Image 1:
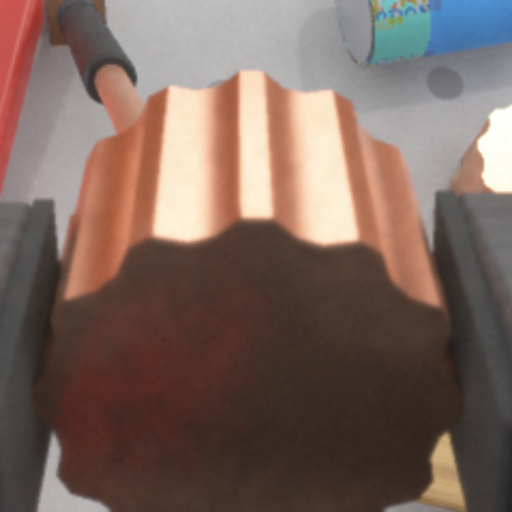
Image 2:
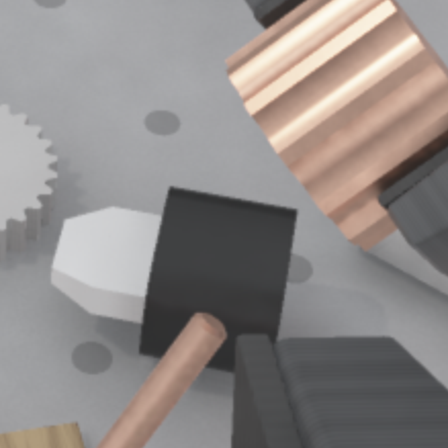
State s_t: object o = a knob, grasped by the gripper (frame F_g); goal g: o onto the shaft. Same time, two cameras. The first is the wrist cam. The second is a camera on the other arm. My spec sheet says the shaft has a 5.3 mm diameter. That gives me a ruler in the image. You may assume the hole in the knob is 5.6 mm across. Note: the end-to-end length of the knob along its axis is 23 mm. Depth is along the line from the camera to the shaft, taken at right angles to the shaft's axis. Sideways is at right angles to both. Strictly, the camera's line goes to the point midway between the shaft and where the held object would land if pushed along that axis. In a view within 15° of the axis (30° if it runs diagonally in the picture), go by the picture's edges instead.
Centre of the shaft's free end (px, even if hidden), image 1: (163, 181)
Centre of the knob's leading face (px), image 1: (245, 229)
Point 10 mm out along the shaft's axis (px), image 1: (176, 207)
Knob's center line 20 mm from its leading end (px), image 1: (248, 378)
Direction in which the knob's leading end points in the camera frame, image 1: [-0.01, -0.38, 0.93]
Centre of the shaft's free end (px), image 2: (213, 322)
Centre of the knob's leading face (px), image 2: (295, 154)
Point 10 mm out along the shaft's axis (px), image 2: (254, 266)
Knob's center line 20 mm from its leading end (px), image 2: (417, 67)
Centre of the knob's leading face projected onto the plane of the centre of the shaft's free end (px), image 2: (186, 301)
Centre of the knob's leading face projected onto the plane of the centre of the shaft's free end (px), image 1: (197, 158)
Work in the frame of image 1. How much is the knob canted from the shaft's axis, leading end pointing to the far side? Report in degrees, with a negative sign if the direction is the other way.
-8.6
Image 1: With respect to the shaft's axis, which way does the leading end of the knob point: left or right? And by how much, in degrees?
Right, 17.0 degrees
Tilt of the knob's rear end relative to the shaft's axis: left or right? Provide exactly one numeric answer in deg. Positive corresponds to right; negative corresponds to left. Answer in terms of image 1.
-17.0
